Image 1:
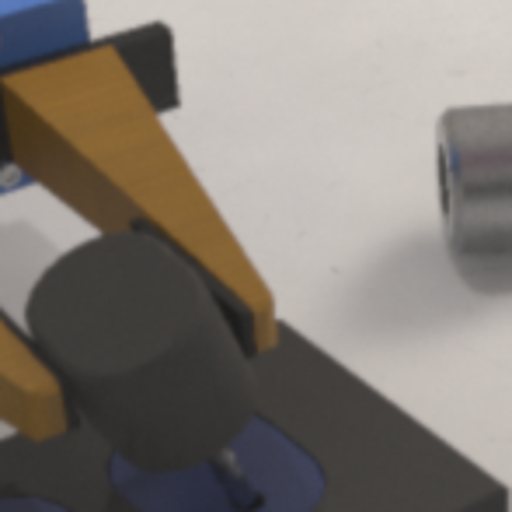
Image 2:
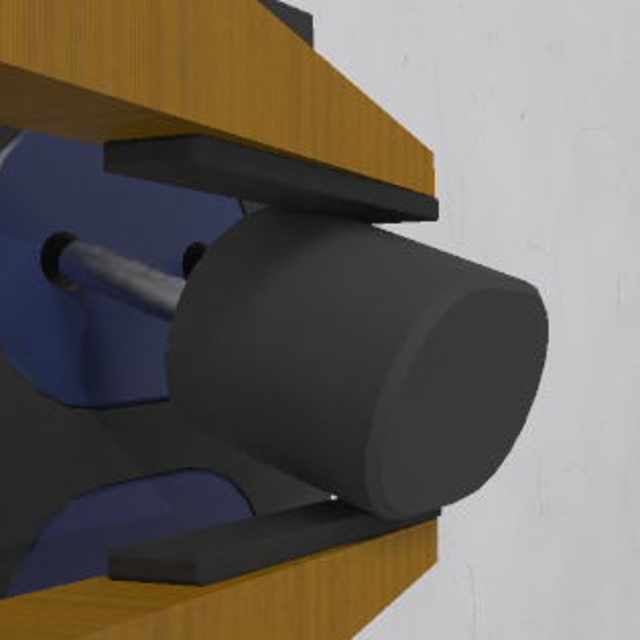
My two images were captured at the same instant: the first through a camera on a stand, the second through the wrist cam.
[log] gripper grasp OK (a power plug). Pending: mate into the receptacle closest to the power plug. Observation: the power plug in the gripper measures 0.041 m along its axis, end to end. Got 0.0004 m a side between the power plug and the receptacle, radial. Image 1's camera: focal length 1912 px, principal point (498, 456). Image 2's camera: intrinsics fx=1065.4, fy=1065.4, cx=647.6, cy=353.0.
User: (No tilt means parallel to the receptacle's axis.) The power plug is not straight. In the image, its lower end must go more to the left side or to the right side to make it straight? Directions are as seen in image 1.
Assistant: left
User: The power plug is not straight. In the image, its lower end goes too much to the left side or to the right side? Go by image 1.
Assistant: right
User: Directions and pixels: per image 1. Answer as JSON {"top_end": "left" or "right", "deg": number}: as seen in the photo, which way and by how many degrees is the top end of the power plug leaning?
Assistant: {"top_end": "left", "deg": 17}
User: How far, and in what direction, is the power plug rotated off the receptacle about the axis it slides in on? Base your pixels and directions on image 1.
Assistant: 3 degrees clockwise
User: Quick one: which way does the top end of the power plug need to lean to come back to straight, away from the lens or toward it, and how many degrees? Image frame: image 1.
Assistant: Away from the lens, 11°
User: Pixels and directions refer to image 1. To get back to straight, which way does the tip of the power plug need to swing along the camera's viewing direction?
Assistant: Toward the camera
